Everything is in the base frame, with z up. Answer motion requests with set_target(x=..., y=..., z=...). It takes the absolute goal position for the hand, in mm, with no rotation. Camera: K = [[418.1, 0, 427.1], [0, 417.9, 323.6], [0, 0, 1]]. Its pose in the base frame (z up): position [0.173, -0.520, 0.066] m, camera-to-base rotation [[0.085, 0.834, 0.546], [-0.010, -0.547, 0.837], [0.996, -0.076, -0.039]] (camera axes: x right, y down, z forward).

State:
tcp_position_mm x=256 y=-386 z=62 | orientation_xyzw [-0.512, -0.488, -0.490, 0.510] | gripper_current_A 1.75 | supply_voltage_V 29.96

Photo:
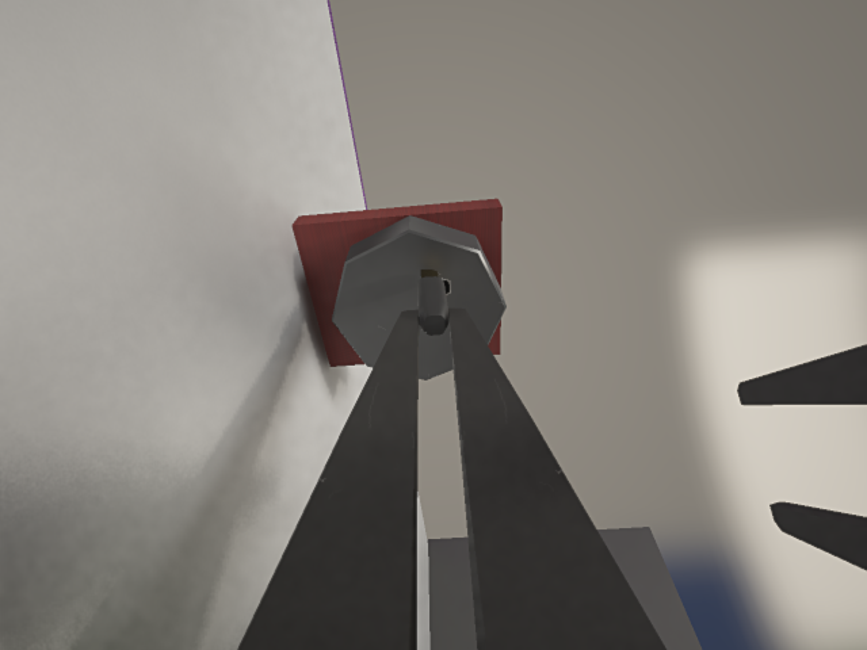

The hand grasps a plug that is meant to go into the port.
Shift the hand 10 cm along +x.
set_target(x=356, y=-386, z=62)
